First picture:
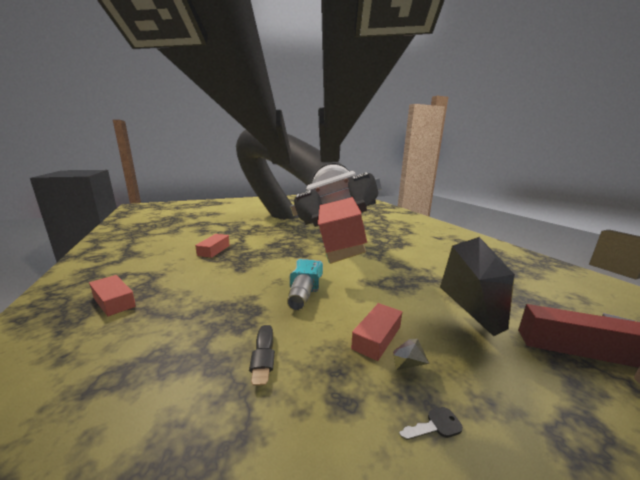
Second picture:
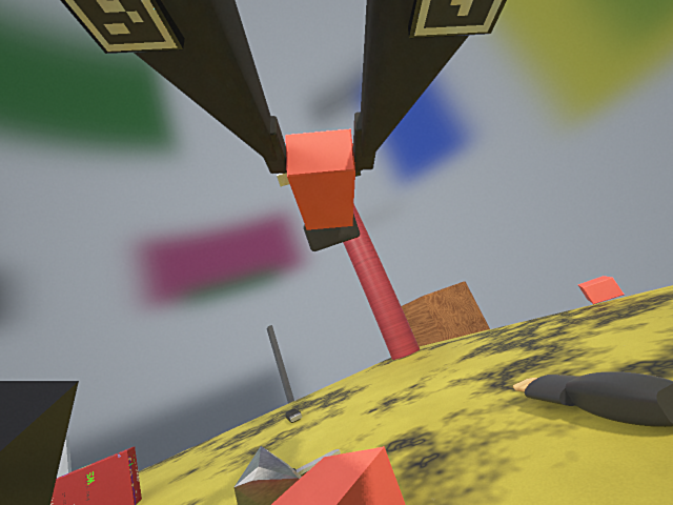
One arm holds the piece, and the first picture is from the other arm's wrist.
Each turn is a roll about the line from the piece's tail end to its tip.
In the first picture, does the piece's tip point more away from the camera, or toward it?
toward

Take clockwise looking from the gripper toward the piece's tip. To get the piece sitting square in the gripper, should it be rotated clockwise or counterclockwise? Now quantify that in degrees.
3° clockwise

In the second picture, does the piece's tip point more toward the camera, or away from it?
away
